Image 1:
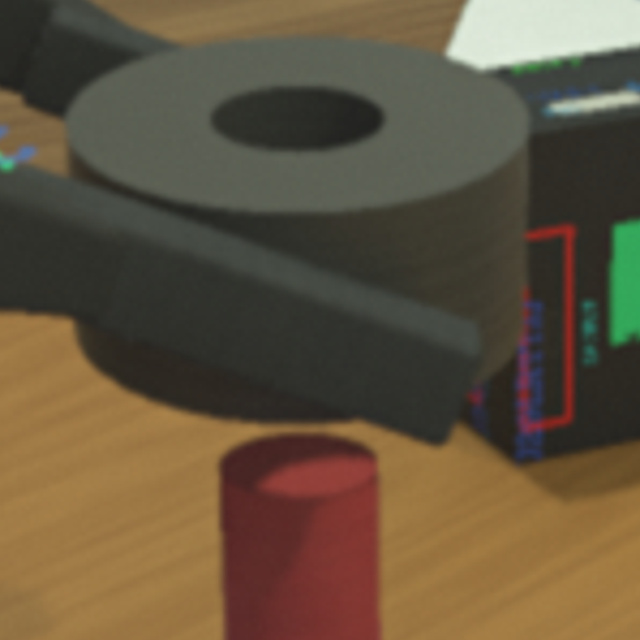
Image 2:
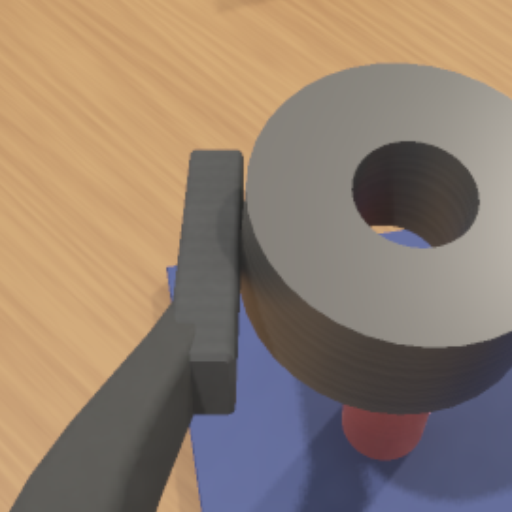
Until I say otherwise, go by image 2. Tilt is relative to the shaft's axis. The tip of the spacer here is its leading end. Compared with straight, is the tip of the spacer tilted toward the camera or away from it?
The tip is tilted 2° toward the camera.
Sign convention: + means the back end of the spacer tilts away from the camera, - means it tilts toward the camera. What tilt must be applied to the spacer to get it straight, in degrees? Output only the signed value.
-2
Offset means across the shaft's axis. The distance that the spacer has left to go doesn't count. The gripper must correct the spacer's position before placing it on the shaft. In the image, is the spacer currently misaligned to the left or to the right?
To the left
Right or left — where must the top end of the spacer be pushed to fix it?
It must be pushed to the left.
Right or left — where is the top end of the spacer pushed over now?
It is pushed over to the right.
